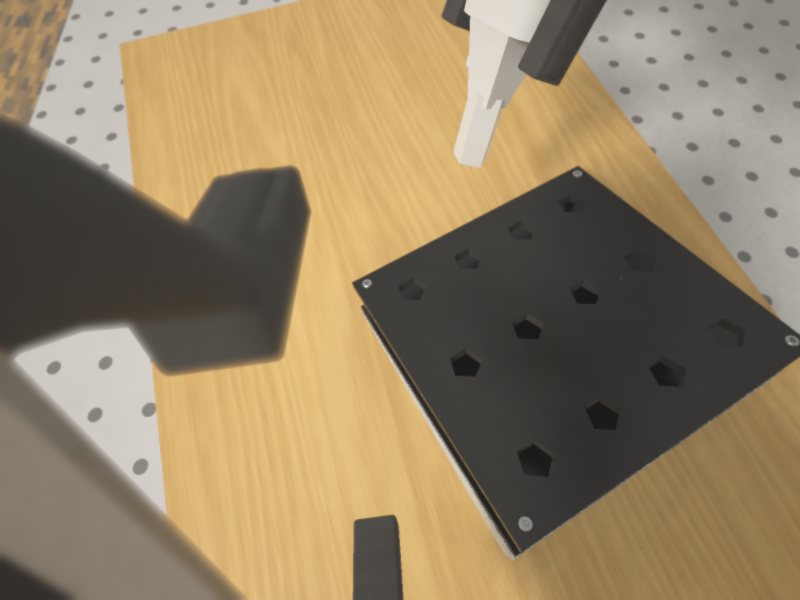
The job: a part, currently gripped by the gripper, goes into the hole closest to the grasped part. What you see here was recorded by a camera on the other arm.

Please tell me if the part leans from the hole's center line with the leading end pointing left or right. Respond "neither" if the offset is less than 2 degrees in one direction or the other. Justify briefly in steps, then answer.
Leading end at (469, 159)
30 mm back along its center line: (496, 70)
If it were straight, that would be at (469, 77)
The difference has a component of 27.3 px right
At about 3.33 px/mm, that's 27.3 / 3.33 = 8.2 mm
Its tail end leans asin(8.2 / 30) = 16° that way, so its leading end points left
Final answer: Left
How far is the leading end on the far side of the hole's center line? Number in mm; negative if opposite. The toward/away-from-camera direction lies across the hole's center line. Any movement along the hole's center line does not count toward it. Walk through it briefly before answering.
Leading end at (469, 159), hole at (468, 259)
Gap along the axis ≈ 50.9 mm
Pushed straight in, it lands at (469, 251)
Its miss has a component of 8.0 px away from the camera
Scale that way ≈ 1.73 px/mm
Offset = 8.0 / 1.73 = 4.6 mm
Final answer: 4.6
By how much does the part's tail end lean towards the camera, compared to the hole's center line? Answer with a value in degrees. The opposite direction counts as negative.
-13
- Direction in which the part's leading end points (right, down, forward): [-0.18, 0.69, 0.70]
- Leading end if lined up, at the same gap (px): (468, 168)
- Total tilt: 20 degrees
